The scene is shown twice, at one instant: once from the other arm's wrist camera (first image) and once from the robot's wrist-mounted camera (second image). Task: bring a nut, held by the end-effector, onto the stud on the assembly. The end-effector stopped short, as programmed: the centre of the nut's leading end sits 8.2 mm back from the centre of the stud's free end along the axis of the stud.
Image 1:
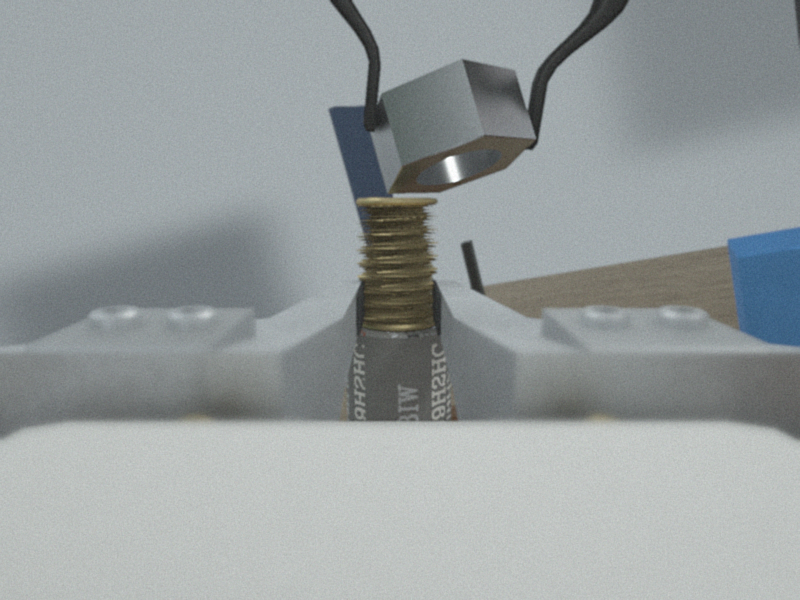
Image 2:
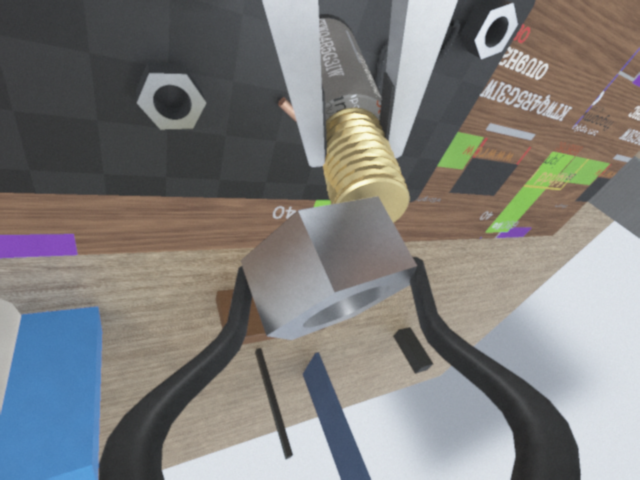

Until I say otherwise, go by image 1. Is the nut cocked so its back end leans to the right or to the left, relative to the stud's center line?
left
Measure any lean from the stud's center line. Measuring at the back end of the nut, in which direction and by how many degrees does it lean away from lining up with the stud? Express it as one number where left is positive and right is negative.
+15°
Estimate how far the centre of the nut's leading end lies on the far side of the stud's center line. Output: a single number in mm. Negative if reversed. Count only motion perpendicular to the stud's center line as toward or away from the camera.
2.5
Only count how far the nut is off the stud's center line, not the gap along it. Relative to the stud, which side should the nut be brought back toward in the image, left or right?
Left
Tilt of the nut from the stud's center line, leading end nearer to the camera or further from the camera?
nearer
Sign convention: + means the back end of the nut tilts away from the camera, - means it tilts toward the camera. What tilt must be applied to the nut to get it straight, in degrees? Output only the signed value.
-13
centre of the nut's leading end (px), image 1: [458, 168]
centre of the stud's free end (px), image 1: [396, 198]
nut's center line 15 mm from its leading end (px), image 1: [444, 118]
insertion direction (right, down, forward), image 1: [0.01, 0.99, 0.16]
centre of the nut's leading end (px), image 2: [317, 241]
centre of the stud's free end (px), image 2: [371, 208]
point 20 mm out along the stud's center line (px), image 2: [388, 264]
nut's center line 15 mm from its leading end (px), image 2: [338, 289]
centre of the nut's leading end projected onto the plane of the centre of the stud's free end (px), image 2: [313, 219]
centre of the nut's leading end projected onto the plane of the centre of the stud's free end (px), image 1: [458, 197]
